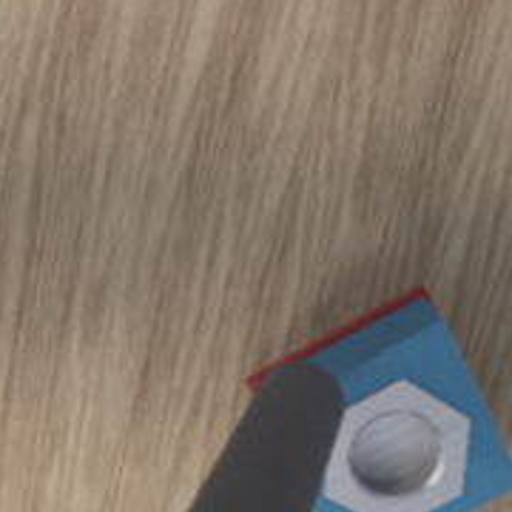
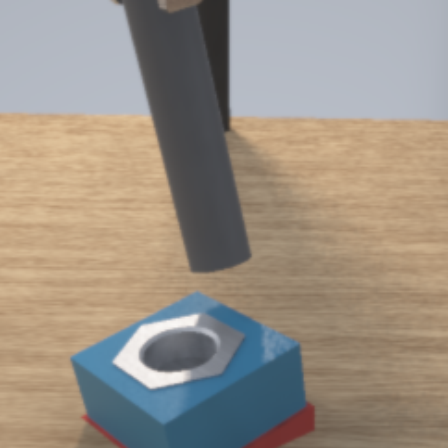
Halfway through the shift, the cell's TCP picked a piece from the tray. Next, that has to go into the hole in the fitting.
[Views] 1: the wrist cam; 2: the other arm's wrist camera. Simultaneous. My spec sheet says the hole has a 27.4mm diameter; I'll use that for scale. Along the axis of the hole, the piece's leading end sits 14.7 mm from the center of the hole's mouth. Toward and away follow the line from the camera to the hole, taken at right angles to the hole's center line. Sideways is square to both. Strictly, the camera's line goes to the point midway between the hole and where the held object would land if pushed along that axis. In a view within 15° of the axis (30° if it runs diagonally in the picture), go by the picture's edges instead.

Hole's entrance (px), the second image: (179, 348)
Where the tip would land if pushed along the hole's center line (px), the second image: (226, 296)
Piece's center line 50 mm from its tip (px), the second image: (189, 129)
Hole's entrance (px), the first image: (397, 457)
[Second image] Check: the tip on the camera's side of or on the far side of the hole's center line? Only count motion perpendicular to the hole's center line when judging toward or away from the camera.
Far side
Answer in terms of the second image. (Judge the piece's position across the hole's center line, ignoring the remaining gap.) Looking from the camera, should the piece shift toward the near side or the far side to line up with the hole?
Near side
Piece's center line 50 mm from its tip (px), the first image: (262, 490)
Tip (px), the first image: (301, 403)
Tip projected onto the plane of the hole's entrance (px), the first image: (296, 386)
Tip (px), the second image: (221, 262)
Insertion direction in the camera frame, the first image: [-0.07, -0.40, 0.91]
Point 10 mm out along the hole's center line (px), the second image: (174, 325)
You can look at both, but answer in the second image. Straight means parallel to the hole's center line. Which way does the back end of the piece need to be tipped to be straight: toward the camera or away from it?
The back end needs to be tipped toward the camera.
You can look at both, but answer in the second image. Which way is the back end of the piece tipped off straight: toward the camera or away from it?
The back end is tipped away from the camera.
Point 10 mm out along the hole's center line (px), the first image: (403, 471)
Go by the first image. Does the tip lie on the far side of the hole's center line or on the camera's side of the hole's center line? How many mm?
Camera's side, 32.2 mm
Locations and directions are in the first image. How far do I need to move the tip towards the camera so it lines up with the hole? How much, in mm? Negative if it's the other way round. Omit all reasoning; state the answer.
-32.2
